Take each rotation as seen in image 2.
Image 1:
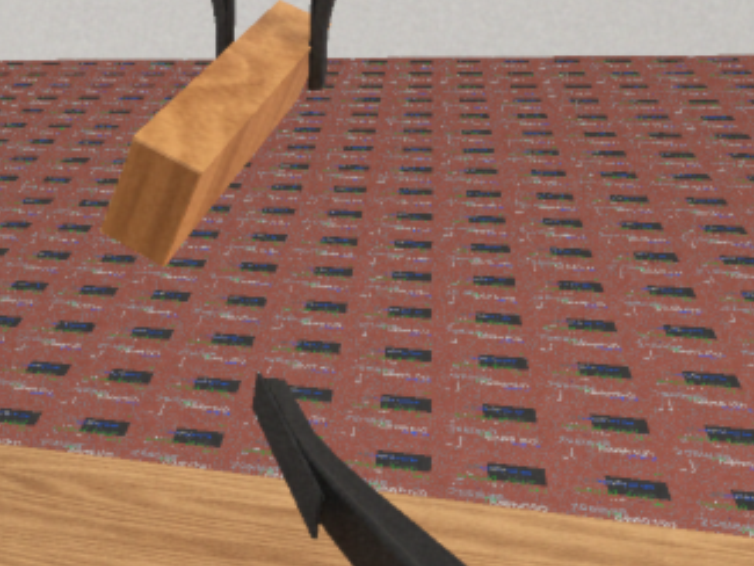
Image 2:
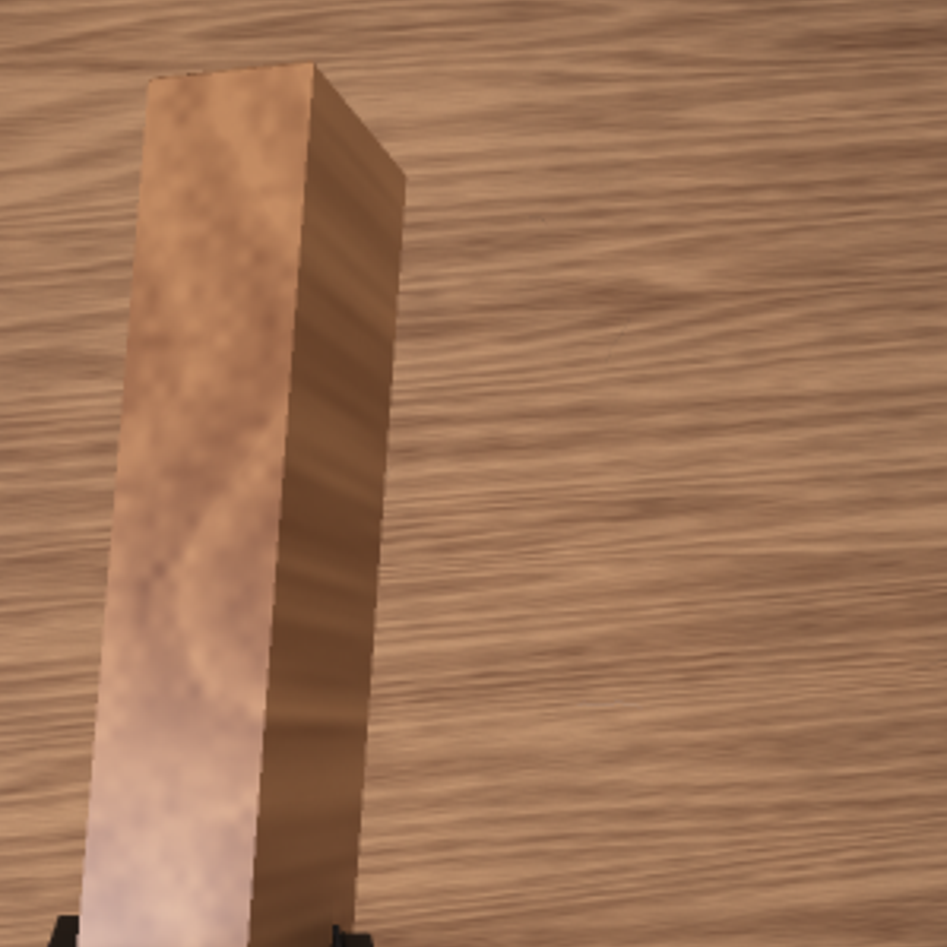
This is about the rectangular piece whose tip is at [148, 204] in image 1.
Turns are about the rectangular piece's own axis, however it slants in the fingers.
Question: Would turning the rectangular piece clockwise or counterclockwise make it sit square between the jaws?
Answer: clockwise
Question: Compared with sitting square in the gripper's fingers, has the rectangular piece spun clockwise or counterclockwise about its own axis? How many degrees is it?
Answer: counterclockwise, 25.0°
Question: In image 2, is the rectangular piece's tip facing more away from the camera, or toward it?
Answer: away
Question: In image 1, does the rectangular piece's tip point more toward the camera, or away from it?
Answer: toward
